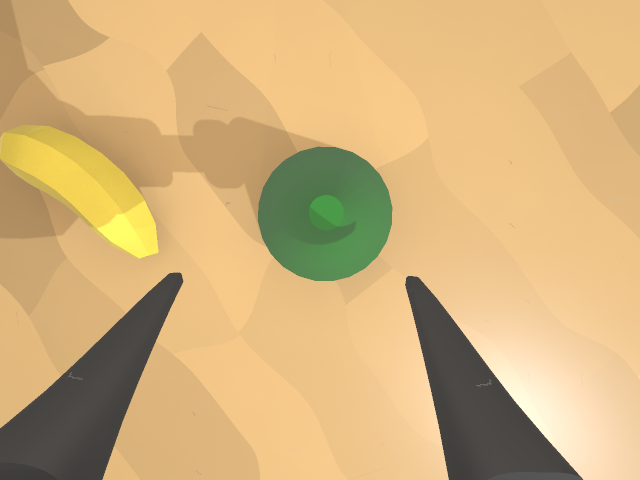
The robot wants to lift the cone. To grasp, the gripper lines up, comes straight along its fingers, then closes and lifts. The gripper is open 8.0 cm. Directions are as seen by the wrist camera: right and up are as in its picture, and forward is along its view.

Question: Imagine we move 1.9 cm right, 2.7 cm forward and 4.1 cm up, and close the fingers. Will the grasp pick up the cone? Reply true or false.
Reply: false

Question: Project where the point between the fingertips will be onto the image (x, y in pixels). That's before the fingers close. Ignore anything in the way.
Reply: (343, 177)

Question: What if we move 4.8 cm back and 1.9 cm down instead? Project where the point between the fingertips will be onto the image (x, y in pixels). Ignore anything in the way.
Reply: (280, 377)

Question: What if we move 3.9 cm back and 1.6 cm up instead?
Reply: (284, 233)

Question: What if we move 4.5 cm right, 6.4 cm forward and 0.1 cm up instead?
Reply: (388, 266)

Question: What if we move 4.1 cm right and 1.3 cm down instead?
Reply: (408, 315)
